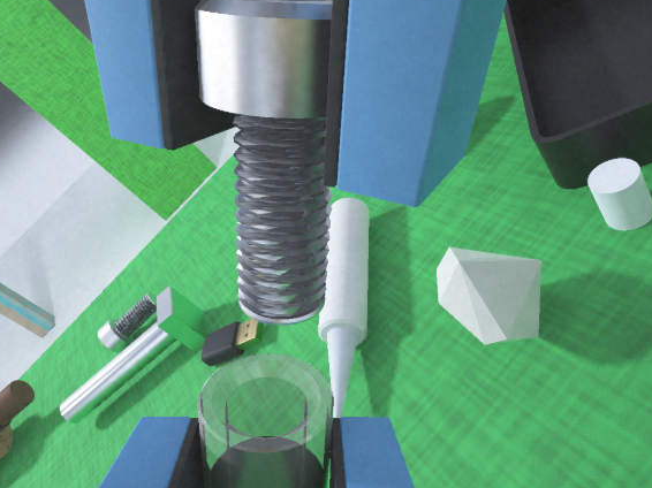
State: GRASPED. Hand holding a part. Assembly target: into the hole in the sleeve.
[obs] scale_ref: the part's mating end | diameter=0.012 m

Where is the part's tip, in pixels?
(282, 301)
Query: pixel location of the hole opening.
(266, 395)
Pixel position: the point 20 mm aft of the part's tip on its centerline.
(284, 159)
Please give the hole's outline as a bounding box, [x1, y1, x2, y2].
[224, 367, 308, 427]
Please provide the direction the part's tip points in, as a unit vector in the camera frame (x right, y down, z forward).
[-0.04, 0.89, 0.46]
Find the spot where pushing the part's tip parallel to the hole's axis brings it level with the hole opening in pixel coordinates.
(280, 411)
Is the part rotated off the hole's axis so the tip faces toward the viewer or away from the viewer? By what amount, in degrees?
0°
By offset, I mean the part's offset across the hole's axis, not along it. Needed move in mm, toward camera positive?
-3.4 mm
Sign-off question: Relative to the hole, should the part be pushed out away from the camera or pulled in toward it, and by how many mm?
Out away from the camera, 3.4 mm
